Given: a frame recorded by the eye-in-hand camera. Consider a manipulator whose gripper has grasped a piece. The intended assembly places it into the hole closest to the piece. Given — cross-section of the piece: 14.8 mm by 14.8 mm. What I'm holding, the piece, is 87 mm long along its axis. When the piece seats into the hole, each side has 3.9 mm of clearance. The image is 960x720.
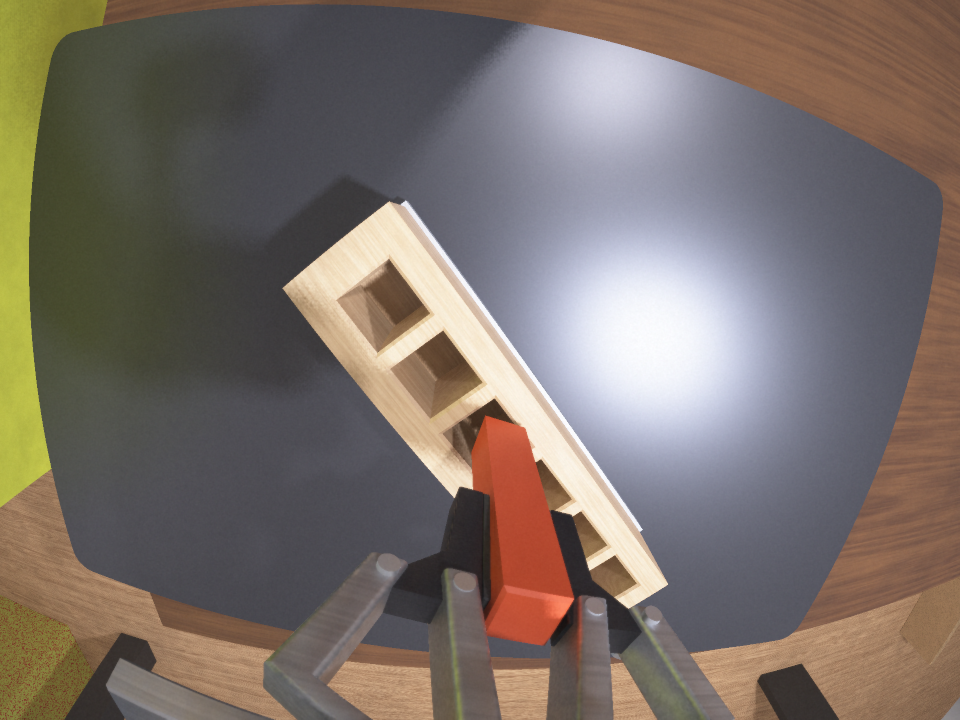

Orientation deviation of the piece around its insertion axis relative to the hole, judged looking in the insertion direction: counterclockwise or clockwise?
counterclockwise
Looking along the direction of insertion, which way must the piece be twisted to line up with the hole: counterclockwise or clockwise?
clockwise
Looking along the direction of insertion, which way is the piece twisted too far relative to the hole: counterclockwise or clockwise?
counterclockwise
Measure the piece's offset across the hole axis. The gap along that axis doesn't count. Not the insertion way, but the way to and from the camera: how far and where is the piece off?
0.7 mm too close to the camera
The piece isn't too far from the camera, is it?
No, it isn't.
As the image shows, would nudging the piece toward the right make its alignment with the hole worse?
Yes
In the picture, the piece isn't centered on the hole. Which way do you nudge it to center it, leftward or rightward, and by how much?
Leftward, 4.0 mm
